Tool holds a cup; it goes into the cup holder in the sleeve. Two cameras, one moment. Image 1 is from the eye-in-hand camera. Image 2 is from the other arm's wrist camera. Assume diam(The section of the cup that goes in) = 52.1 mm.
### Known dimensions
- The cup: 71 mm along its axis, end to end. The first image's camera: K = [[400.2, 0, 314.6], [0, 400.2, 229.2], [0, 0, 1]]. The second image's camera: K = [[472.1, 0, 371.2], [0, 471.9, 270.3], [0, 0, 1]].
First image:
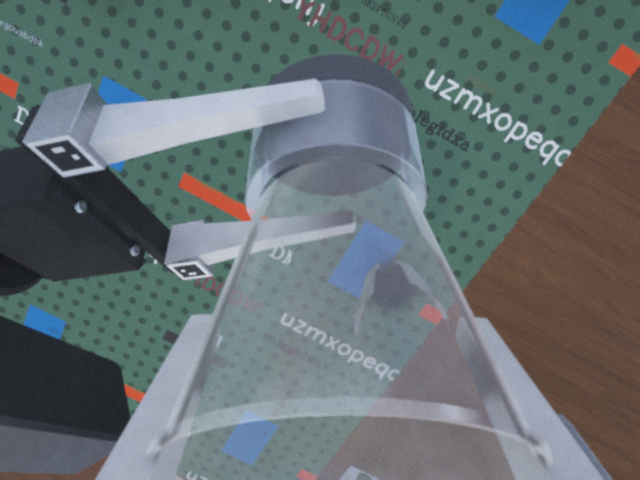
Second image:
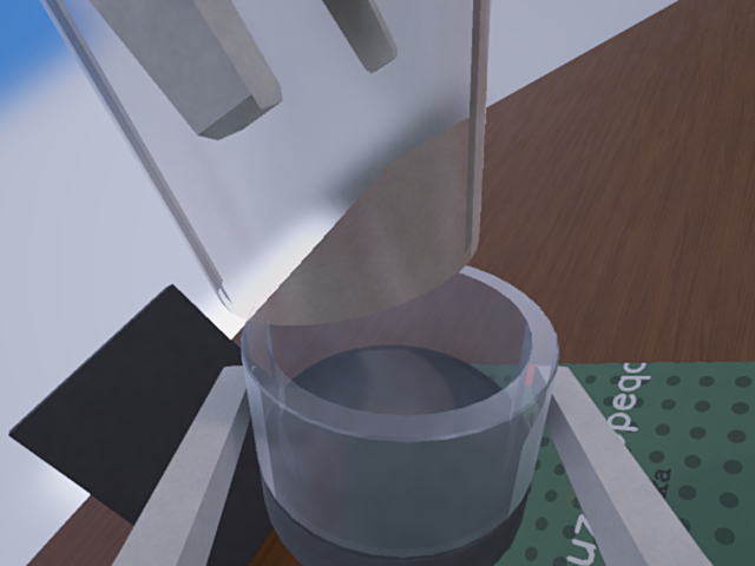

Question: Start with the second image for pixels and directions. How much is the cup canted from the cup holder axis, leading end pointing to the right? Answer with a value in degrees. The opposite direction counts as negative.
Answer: +11
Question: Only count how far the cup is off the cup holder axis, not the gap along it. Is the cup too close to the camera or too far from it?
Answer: Too far
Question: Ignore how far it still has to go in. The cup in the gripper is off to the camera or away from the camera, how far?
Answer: Away from the camera, 2.1 mm.
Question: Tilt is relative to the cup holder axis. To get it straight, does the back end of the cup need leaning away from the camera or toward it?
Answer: Toward the camera
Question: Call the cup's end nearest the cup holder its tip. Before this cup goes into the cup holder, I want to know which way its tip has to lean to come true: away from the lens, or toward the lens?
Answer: Away from the lens
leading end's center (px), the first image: [336, 226]
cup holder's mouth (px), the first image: [335, 208]
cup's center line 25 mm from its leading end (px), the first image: [338, 291]
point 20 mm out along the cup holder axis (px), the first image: [336, 257]
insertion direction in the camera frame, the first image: [0.01, -0.84, 0.54]
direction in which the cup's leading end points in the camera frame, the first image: [0.02, -0.72, 0.70]
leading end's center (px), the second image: [347, 253]
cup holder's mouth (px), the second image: [397, 320]
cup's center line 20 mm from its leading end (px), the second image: [323, 155]
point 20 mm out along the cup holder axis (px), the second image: [400, 233]
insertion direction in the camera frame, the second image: [0.00, 0.89, 0.46]
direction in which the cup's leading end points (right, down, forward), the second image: [0.20, 0.88, 0.42]
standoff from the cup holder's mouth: 14.8 mm
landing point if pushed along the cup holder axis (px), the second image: [348, 315]
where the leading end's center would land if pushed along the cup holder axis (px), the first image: [335, 189]
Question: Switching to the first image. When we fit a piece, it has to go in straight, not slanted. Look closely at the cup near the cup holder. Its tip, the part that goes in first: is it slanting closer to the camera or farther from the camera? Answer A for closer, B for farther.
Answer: B
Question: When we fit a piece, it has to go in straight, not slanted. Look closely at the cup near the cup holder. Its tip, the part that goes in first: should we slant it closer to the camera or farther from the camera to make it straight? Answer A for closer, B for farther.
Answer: A
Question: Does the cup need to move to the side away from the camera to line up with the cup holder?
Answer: Yes
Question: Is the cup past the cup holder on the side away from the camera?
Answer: No
